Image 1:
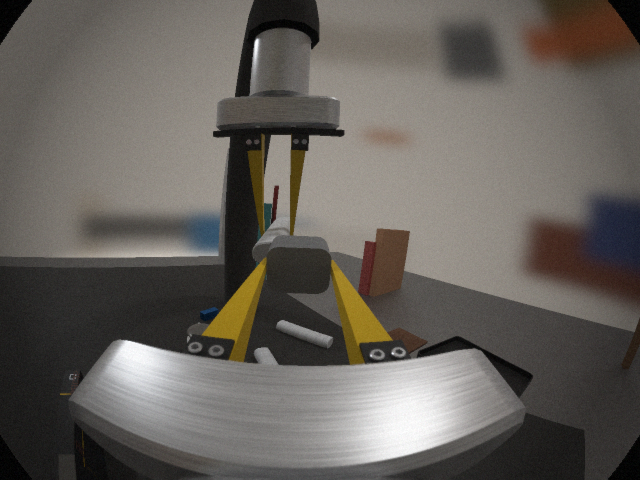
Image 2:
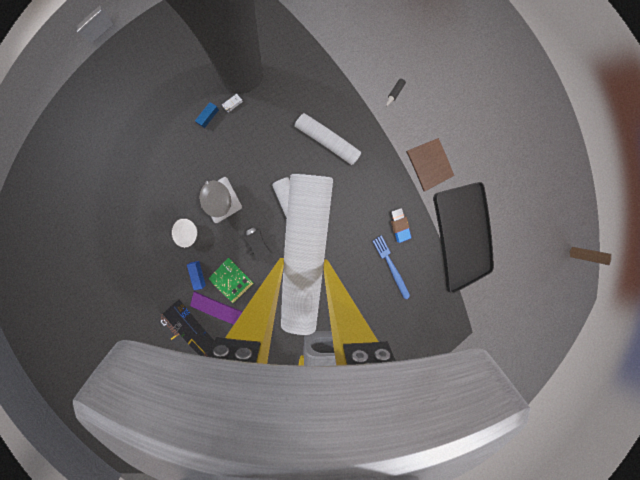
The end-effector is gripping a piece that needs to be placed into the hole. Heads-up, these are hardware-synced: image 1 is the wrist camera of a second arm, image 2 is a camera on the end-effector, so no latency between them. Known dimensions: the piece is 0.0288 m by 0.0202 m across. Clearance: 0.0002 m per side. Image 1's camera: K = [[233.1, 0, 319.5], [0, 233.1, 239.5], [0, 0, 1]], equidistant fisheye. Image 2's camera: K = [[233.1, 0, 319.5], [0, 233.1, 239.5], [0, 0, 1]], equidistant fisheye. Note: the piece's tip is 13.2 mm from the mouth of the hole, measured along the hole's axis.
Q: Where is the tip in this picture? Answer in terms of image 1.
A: (267, 253)
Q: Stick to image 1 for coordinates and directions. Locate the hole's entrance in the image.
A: (295, 253)
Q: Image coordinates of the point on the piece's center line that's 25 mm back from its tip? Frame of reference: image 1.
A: (272, 245)
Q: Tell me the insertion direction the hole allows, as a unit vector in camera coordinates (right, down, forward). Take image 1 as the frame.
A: [0.06, 0.31, -0.95]
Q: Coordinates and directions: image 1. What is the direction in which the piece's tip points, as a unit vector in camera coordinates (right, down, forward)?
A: [0.03, 0.27, -0.96]
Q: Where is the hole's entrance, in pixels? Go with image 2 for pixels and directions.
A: (327, 344)
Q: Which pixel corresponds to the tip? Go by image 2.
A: (298, 327)
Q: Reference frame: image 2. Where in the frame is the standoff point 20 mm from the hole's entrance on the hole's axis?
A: (330, 326)
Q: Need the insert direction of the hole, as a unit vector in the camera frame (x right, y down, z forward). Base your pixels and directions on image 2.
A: [-0.07, 0.95, 0.29]
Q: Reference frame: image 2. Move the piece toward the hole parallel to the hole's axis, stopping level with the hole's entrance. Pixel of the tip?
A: (298, 339)
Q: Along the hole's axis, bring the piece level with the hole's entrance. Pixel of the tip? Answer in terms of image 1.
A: (265, 259)
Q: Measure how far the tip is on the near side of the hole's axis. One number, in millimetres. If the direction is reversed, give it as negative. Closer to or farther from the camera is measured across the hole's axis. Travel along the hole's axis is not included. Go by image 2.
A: -4
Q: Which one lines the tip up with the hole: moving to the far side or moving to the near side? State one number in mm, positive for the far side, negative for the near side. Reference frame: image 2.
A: -4
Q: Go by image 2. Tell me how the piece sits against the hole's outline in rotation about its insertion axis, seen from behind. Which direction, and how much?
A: Clockwise, 10 degrees
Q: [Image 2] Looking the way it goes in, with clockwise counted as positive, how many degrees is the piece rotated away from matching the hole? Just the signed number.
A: +10
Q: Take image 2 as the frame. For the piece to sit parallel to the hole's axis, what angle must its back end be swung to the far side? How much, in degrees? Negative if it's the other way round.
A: -2
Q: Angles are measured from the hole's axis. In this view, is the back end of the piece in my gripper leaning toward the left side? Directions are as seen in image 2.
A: No
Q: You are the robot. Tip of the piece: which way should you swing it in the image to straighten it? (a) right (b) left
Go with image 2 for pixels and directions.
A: a
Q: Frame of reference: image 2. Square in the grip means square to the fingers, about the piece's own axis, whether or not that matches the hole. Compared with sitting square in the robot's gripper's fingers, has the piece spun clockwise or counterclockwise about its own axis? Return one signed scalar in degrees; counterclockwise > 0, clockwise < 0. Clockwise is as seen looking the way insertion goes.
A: -9
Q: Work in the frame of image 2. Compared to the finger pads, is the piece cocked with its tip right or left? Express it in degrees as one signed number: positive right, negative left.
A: -3
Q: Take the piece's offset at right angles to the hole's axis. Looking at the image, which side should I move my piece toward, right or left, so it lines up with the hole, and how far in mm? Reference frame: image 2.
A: Right, 26 mm
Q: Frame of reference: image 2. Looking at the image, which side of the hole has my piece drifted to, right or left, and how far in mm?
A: Left, 26 mm
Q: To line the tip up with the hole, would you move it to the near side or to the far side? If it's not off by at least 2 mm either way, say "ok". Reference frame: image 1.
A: near side
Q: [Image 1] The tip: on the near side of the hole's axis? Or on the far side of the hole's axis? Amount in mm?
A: 12 mm to the far side
